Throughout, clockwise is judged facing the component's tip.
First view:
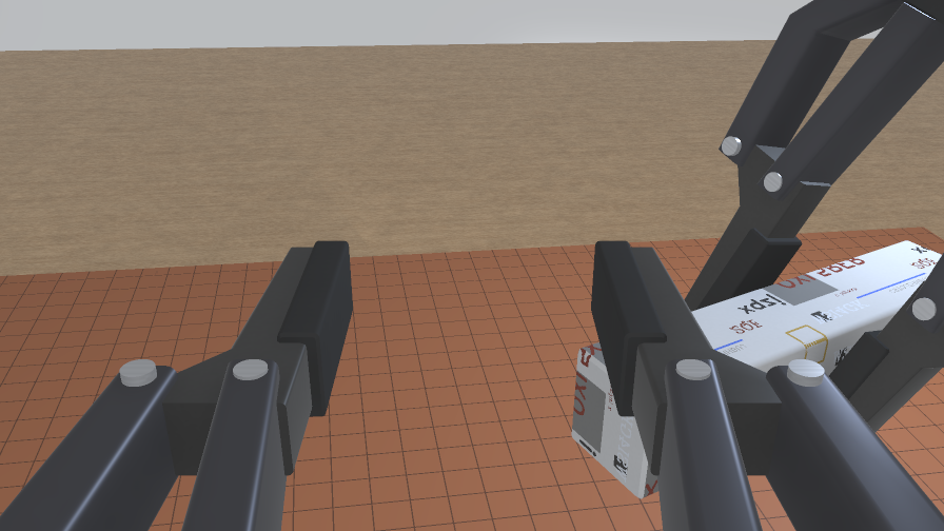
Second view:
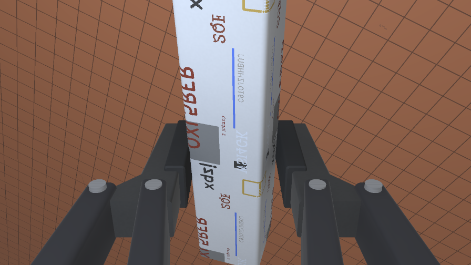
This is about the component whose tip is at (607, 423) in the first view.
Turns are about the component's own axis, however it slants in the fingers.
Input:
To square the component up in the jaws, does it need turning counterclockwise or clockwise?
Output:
Clockwise
